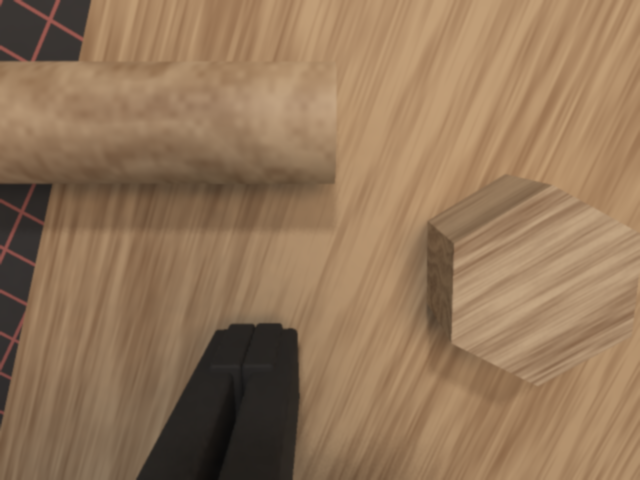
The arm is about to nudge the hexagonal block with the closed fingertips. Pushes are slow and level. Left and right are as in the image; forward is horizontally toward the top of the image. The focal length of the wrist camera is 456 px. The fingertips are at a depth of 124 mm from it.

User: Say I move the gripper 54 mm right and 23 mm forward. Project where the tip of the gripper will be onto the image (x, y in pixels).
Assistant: [462, 287]

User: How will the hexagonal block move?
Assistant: It slides along with almost no turn.
